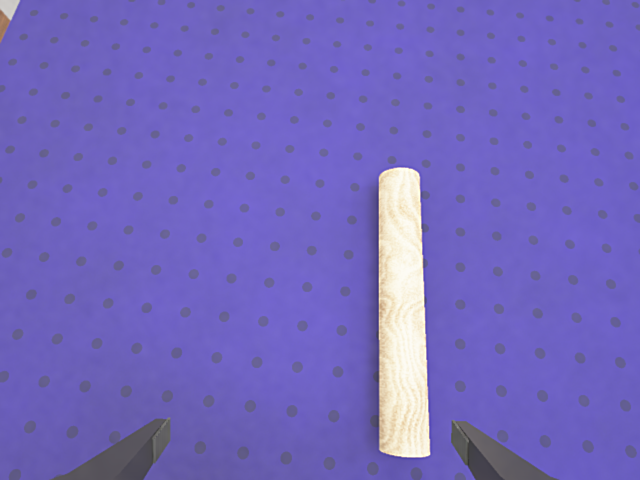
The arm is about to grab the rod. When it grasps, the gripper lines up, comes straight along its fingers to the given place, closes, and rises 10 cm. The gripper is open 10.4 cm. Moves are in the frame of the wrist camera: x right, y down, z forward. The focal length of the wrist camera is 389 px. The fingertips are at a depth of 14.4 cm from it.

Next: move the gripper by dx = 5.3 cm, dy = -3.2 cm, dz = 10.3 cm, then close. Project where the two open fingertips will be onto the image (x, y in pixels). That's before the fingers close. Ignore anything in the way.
(316, 298) and (479, 300)

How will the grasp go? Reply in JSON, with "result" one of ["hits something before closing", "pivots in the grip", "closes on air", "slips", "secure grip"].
{"result": "secure grip"}

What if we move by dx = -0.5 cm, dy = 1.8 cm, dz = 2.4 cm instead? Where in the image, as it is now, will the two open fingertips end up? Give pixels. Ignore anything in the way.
(180, 442) and (420, 444)

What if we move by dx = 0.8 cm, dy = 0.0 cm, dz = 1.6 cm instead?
(204, 409) and (456, 411)

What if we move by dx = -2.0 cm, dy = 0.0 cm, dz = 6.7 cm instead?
(181, 369) and (373, 371)

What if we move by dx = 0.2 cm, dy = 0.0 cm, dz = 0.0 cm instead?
(177, 428) and (457, 431)

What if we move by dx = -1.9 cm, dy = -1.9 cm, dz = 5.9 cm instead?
(177, 337) and (376, 339)

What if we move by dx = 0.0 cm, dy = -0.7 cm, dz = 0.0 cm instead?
(170, 409) and (451, 411)

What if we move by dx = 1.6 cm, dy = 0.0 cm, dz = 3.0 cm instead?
(232, 396) and (464, 398)
